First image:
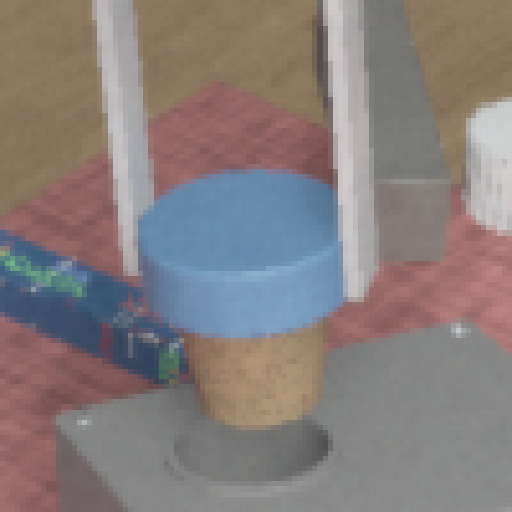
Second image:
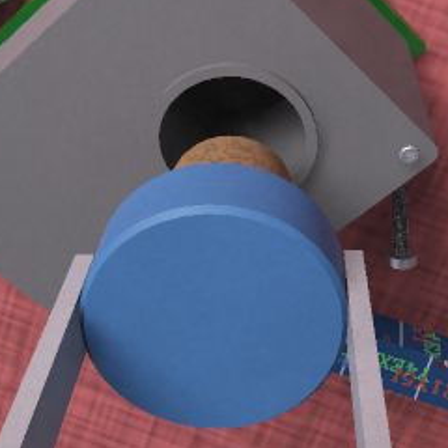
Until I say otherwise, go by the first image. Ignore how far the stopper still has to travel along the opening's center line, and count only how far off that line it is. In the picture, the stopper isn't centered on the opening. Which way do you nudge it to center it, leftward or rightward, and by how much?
Leftward, 1.9 mm
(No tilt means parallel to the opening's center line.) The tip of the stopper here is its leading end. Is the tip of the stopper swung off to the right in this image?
Yes.
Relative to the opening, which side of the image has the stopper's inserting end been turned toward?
Right
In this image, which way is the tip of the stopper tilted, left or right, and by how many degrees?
Right, 3 degrees
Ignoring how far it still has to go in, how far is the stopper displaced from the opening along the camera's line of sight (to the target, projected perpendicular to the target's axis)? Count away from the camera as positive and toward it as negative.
+6.1 mm
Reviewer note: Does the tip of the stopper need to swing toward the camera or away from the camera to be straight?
The tip needs to swing 5° toward the camera.
